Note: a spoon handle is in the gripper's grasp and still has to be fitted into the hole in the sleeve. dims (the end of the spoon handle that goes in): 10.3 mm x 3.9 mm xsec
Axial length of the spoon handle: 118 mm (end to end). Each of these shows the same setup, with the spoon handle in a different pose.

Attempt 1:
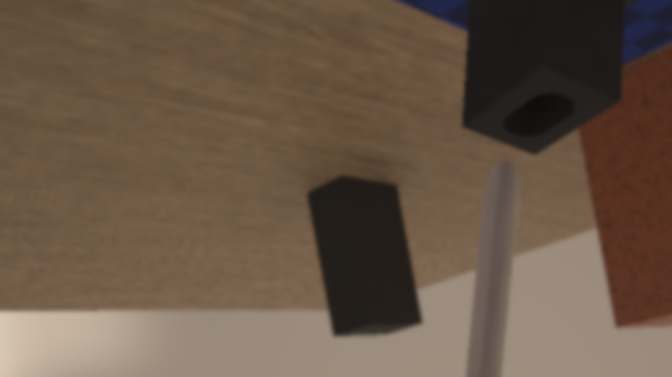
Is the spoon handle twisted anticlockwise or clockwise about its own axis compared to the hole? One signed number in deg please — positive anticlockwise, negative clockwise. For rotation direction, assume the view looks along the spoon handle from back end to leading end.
14.8
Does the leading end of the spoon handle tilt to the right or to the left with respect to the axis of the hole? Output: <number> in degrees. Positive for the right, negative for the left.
2.7
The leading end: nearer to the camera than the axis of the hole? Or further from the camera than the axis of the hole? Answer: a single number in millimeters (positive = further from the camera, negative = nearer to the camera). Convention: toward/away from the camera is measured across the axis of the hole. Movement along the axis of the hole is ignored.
0.2
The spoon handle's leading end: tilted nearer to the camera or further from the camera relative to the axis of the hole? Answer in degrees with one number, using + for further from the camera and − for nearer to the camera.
-11.0
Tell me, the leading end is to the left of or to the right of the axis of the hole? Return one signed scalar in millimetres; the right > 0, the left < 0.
-5.2

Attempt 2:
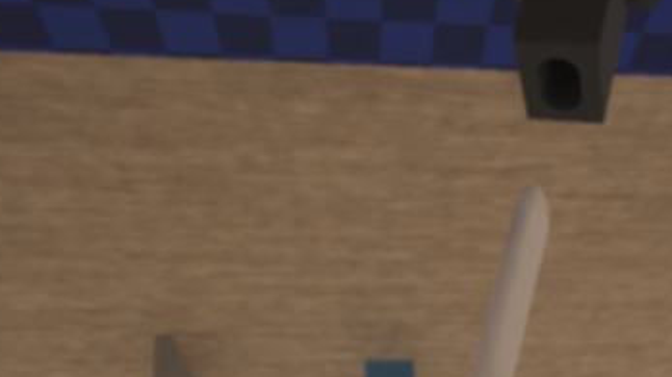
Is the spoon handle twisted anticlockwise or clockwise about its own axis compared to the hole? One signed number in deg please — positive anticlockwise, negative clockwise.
12.2
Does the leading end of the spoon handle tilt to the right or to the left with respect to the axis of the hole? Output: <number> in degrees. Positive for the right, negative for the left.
0.9
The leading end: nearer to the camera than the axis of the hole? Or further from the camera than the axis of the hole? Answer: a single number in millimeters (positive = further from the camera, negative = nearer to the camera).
-3.7
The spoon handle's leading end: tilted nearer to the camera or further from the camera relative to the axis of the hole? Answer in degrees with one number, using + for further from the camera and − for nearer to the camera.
-0.2
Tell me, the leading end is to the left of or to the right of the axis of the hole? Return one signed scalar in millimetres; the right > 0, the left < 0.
0.3

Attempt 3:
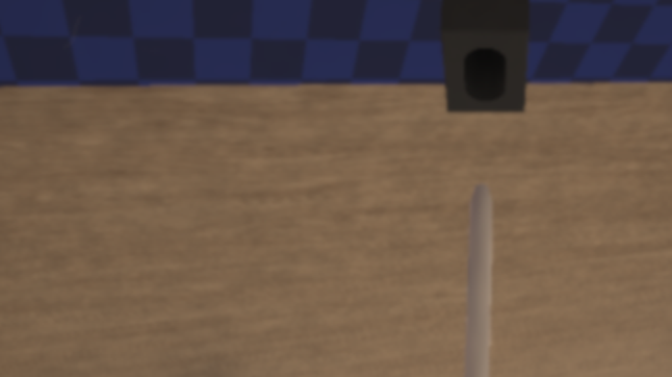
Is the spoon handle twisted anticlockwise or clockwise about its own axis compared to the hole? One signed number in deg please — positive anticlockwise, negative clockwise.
0.0
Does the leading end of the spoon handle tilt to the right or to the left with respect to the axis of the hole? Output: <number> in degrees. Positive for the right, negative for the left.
0.0
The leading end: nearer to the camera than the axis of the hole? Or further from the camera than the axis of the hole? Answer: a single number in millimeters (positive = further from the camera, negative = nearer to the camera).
0.0
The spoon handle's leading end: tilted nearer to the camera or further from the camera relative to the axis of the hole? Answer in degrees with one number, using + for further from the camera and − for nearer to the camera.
0.0
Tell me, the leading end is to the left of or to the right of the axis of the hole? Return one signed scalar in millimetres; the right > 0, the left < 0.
0.0

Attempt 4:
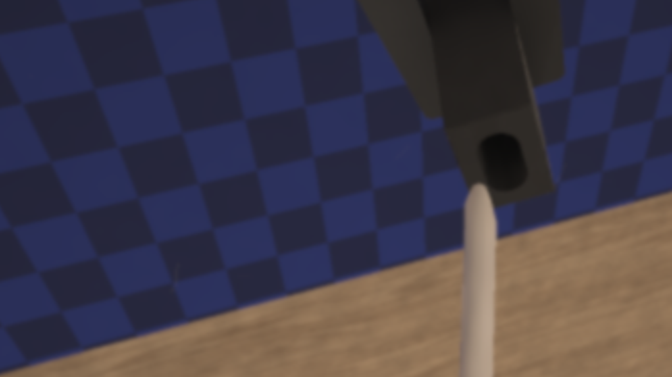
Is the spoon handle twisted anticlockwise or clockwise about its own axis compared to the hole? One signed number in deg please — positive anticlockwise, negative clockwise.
-0.7
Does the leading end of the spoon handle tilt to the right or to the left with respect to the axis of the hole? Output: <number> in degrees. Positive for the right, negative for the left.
9.4
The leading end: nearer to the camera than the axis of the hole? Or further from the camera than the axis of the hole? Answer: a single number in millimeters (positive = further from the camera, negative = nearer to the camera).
0.5
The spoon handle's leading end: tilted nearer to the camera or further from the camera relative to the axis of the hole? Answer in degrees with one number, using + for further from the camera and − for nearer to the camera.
-10.7
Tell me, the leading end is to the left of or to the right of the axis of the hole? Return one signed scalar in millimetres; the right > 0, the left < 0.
-4.7

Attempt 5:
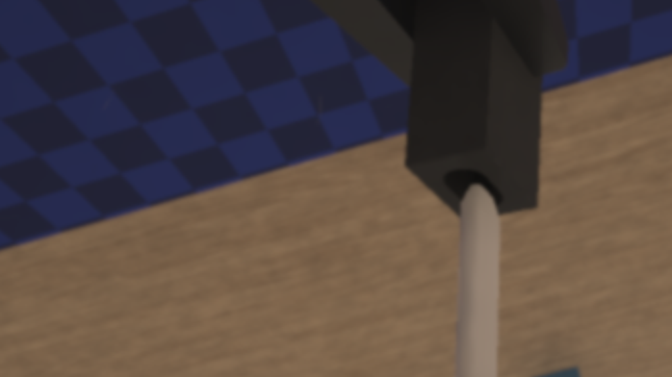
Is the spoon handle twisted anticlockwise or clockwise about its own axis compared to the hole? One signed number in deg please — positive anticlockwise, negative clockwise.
1.9
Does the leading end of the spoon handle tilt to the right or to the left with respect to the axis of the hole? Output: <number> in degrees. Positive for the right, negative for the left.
-1.2
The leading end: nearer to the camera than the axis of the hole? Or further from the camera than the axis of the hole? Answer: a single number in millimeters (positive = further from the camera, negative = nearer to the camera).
0.8
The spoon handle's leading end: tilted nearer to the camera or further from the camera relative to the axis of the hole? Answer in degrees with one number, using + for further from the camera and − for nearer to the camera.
4.1
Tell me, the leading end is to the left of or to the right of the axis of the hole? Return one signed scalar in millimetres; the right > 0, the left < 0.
1.4

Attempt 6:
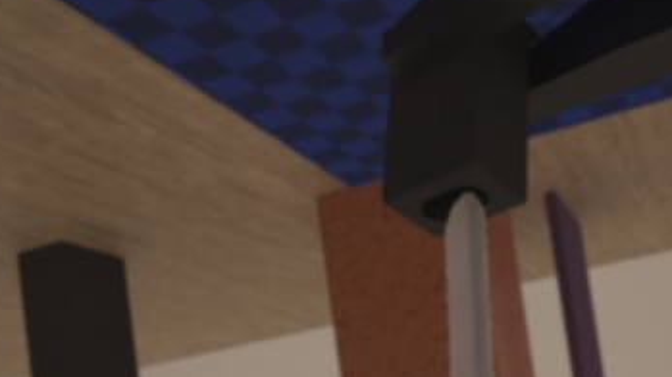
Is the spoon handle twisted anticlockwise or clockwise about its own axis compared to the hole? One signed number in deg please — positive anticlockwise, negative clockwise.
22.5
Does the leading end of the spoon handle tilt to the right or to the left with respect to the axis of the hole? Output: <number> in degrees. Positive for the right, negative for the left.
-3.9
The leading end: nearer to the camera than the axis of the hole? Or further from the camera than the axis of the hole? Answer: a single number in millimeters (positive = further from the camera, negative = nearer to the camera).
-1.5
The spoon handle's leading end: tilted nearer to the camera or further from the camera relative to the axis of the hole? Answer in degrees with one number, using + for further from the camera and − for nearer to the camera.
4.0
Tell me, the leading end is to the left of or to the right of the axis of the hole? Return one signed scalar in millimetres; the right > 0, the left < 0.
1.8

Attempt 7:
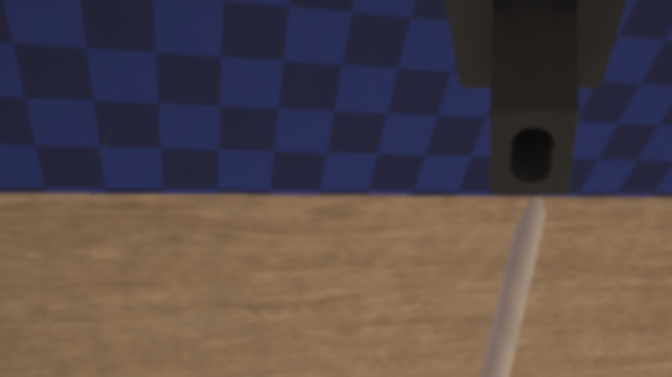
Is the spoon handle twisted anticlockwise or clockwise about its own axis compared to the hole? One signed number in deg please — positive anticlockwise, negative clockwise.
-14.5
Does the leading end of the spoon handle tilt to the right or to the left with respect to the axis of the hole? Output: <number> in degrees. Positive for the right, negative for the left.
11.0
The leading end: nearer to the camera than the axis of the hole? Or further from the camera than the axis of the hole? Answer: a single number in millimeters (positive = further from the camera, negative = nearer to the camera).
0.1
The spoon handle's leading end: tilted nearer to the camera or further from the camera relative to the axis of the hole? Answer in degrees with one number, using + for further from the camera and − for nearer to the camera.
-3.3
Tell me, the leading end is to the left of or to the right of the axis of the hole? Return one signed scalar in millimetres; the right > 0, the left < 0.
0.3

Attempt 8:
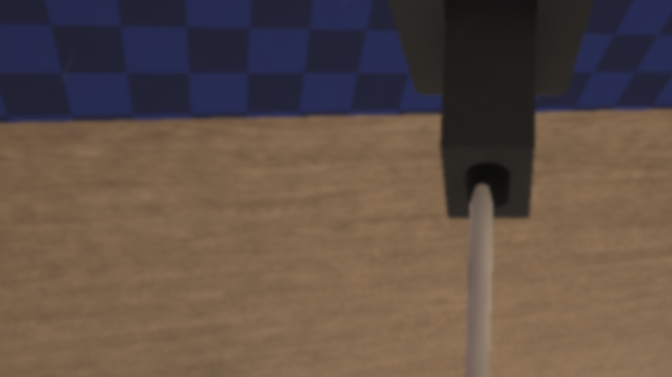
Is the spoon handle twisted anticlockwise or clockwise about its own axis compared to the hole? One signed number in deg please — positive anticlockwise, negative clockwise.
0.0
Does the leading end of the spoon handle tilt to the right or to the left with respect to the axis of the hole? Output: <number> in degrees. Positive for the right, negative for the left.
0.1
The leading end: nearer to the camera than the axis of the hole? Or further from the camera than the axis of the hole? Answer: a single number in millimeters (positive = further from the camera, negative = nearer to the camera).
1.7
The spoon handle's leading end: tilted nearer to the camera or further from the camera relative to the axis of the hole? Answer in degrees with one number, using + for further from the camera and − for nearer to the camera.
0.0
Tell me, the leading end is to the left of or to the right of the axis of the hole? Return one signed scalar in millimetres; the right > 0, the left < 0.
-1.0
